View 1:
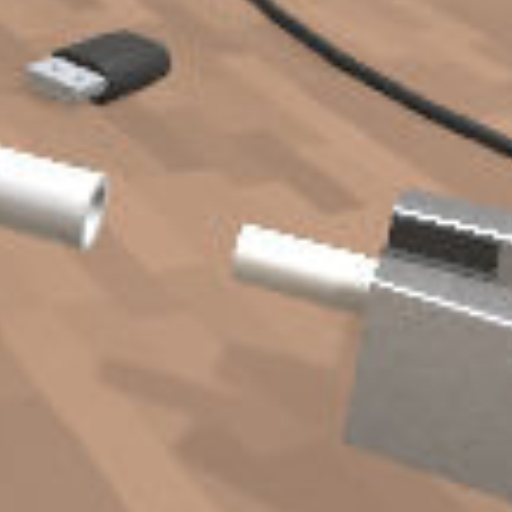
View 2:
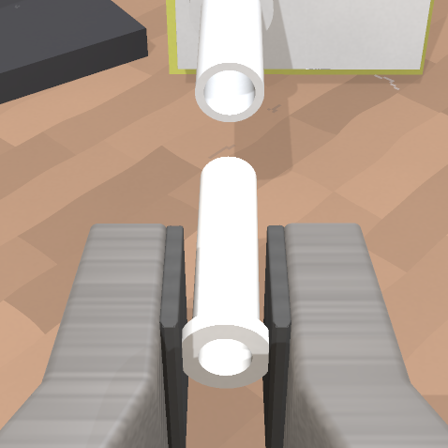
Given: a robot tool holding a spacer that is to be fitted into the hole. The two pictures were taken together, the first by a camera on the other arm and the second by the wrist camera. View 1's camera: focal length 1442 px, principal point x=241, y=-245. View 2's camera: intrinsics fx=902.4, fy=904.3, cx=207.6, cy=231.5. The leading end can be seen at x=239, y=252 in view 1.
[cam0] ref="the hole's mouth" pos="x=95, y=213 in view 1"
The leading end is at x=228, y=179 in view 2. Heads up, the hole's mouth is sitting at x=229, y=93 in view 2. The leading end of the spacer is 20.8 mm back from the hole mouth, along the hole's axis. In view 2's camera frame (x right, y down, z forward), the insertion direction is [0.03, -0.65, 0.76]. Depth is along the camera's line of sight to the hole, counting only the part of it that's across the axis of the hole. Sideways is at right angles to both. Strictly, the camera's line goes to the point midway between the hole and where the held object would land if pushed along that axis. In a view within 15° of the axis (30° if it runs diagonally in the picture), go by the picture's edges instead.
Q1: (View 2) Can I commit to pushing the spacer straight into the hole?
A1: Yes. It's lined up and straight, so slide it straight in.
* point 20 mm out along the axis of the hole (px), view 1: x=234, y=251
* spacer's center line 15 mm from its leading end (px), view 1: x=348, y=282
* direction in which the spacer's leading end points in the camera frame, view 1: [-0.96, -0.18, 0.23]
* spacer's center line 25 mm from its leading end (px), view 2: x=225, y=322
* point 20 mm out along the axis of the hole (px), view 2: x=228, y=176
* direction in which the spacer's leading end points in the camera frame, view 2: [0.03, -0.65, 0.76]
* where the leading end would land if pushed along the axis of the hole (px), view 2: x=229, y=92
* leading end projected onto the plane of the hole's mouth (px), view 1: x=95, y=212
